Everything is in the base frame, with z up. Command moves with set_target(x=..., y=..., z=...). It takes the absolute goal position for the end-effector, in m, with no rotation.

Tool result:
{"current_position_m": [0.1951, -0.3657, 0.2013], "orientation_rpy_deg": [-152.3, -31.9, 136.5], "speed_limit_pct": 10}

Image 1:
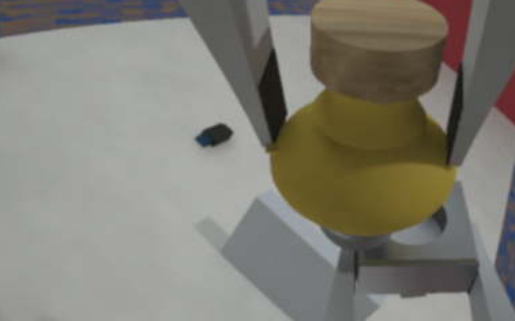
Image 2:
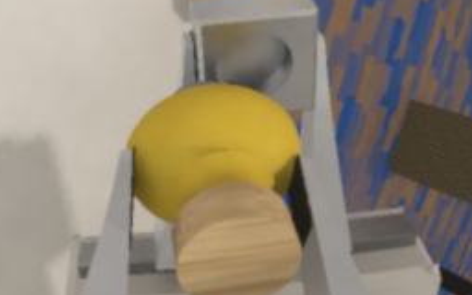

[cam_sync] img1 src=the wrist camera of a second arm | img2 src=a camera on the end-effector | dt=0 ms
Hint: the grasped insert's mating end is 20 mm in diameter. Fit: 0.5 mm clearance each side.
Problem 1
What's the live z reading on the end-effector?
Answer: 0.2013 m

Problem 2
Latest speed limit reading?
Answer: 10%
